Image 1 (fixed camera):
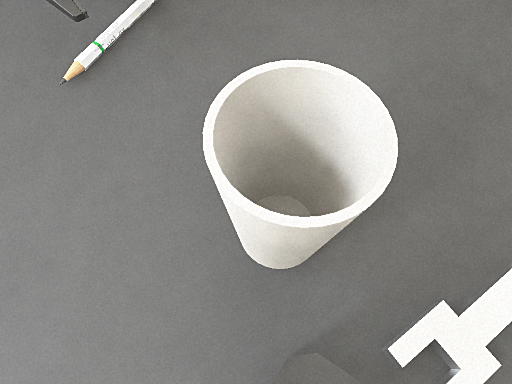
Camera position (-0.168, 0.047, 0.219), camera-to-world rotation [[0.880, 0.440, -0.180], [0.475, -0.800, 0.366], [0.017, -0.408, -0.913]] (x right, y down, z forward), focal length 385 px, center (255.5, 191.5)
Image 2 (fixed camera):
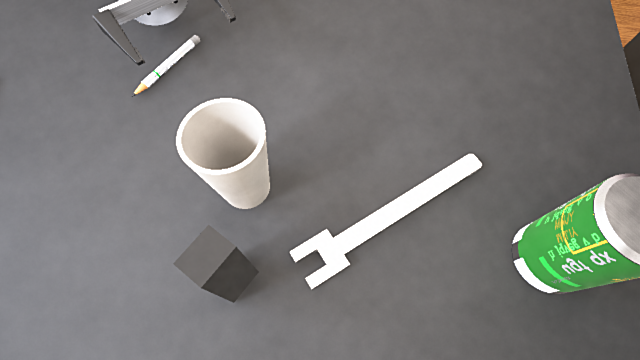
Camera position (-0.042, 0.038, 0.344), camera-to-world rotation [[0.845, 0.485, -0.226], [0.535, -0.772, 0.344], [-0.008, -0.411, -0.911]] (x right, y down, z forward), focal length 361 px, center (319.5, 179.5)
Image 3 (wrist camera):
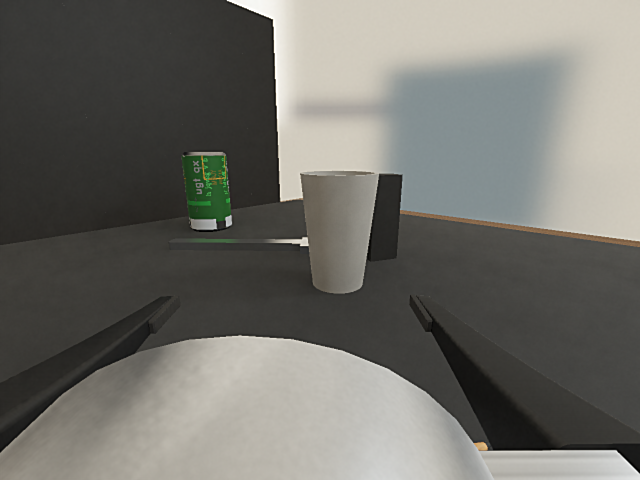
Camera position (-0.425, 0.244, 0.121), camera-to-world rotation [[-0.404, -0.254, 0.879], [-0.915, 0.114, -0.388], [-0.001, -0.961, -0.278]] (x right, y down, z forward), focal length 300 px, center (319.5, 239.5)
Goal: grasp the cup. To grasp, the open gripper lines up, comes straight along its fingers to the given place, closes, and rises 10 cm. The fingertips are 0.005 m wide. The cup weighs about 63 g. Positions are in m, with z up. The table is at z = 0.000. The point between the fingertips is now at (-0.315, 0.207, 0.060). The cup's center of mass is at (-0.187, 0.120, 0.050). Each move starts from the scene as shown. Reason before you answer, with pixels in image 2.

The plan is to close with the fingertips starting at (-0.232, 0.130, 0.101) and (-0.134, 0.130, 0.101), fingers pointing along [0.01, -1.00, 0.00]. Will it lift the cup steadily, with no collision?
Open fingertips: (186, 102) and (285, 158)
Their height above the table: 0.101 m
Way in: clear.
The fingers overlap it by 0.024 m from their tips.
Width at the pads: 0.062 m
Once gripped, the pads press on it about 20° from head-on.
Weight: about 63 g
Center of mass: (236, 165)
The pads can hold that.
Answer: Yes.

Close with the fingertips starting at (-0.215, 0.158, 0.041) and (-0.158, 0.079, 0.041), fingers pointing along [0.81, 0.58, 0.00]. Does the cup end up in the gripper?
Open fingertips: (239, 126) and (235, 221)
Their height above the table: 0.041 m
Way in: clear.
The fingers overlap it by 0.028 m from their tips.
Width at the pads: 0.055 m
Once gripped, the pads press on it about 10° from head-on.
Weight: about 63 g
Center of mass: (236, 165)
The pads can hold that.
Answer: Yes.
